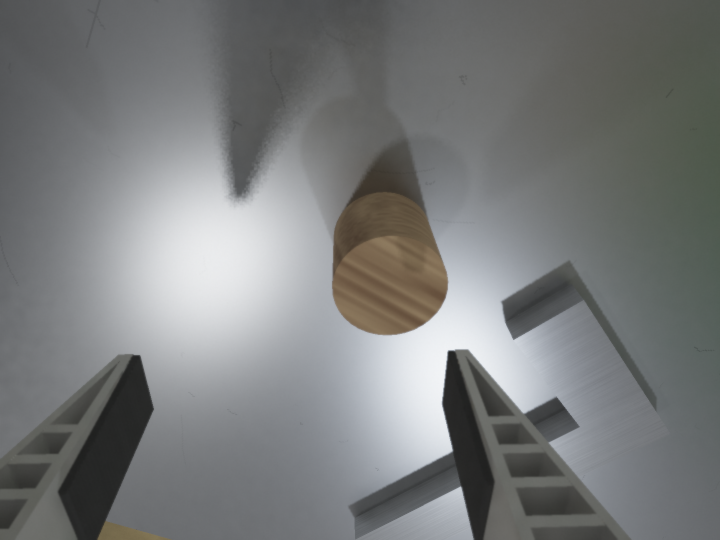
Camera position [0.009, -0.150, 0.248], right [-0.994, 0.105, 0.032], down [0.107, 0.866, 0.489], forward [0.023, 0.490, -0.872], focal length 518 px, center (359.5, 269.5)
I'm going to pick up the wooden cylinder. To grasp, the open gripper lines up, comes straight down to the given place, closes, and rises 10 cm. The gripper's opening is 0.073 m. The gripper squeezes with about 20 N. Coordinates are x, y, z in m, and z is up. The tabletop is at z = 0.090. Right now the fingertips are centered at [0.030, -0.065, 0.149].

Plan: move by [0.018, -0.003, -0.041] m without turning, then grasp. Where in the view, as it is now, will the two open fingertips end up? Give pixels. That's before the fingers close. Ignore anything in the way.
[130, 291] and [363, 288]

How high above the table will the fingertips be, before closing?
0.018 m

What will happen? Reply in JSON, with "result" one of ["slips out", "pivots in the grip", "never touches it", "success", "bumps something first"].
{"result": "bumps something first"}

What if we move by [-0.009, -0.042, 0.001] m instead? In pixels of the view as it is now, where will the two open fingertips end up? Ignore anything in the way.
[127, 222] and [483, 220]

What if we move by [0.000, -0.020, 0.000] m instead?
[120, 314] and [441, 310]

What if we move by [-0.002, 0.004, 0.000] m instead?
[161, 392] and [453, 387]

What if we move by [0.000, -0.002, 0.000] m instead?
[145, 375] and [443, 370]
